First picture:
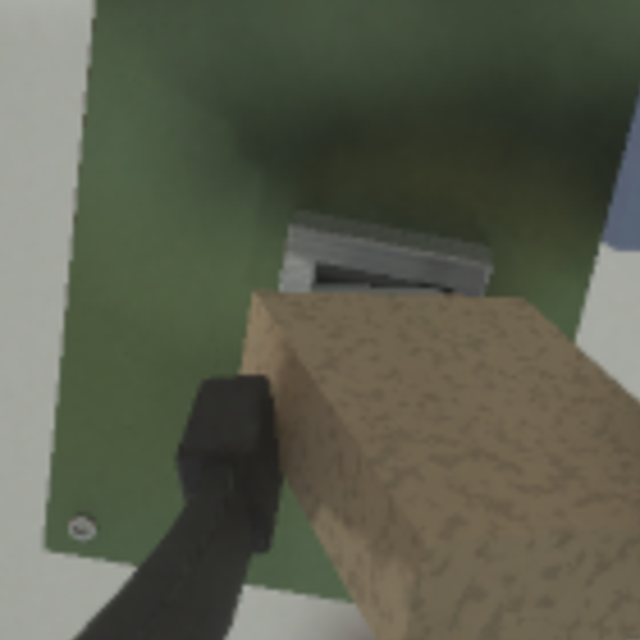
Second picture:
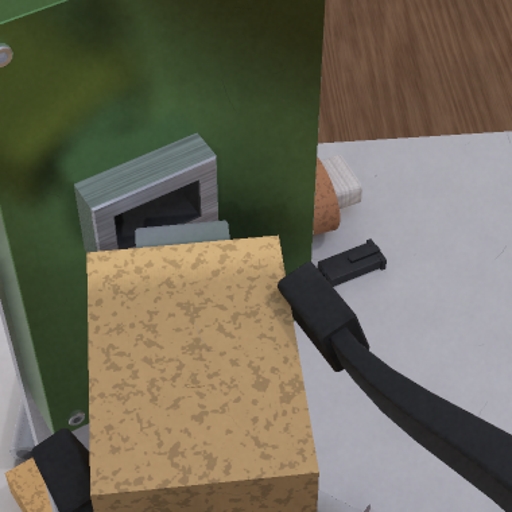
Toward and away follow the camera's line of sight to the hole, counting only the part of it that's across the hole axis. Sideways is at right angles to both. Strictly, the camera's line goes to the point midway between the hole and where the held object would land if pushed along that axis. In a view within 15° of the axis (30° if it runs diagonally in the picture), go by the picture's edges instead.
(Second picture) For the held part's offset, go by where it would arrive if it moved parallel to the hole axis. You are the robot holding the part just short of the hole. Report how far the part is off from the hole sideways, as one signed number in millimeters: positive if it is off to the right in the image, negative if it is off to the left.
+0.9 mm
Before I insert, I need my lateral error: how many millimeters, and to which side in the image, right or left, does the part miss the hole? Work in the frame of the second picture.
0.9 mm, right
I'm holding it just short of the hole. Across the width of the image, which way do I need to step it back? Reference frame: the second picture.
To the left.
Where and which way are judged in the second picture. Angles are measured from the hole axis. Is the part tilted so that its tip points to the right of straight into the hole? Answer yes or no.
yes
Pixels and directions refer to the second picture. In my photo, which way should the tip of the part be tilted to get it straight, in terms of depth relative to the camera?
Toward the camera
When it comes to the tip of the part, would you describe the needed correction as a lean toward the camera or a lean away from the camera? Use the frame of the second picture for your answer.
Toward
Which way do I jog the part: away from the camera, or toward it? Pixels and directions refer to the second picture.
toward
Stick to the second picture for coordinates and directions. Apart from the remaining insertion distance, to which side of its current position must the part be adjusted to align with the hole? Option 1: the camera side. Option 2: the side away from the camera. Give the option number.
1
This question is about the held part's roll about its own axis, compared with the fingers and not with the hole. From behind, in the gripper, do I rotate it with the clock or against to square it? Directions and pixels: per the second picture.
against
